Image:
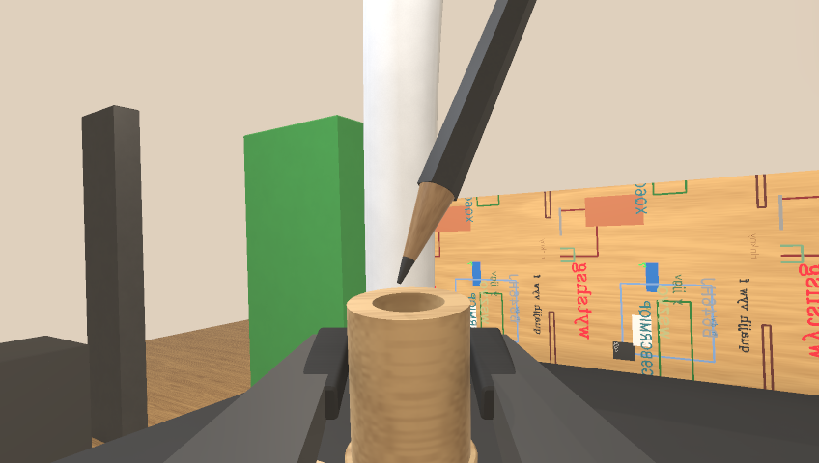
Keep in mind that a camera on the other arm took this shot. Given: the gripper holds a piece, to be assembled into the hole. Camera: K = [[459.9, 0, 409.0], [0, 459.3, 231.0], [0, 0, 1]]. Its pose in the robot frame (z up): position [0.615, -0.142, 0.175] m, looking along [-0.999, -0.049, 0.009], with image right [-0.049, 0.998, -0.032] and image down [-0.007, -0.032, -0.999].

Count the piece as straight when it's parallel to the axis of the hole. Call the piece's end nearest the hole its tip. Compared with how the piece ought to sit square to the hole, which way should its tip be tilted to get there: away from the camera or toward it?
Away from the camera

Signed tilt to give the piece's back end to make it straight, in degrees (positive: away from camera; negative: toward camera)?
-24.5°

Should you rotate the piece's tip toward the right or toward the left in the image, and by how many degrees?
Toward the right, 23.2°

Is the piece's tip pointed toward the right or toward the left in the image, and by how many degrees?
Toward the left, 23.2°

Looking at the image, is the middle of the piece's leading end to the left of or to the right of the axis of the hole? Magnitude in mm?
2 mm left

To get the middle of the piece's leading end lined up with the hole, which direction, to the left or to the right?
Right

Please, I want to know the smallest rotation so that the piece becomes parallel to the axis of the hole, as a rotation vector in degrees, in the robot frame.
[22, 25, -3]

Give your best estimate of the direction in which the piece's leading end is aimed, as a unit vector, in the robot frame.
[0.30, -0.39, -0.87]

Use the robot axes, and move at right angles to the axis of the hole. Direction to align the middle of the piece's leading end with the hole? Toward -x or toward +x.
-x

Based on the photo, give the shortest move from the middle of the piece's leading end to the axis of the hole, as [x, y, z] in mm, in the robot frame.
[-1.5, 1.9, 0.1]

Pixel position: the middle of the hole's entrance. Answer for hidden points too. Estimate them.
(408, 301)

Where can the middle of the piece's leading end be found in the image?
(398, 283)

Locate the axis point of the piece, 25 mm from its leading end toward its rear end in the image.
(440, 183)

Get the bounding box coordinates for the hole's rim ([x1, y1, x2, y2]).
[372, 292, 444, 311]

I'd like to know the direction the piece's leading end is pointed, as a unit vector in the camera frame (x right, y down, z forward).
[-0.37, 0.88, -0.29]

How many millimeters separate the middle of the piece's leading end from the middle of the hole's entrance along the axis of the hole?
4 mm

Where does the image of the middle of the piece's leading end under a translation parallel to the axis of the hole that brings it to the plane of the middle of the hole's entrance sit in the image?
(399, 303)

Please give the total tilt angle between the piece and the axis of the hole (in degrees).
33.3
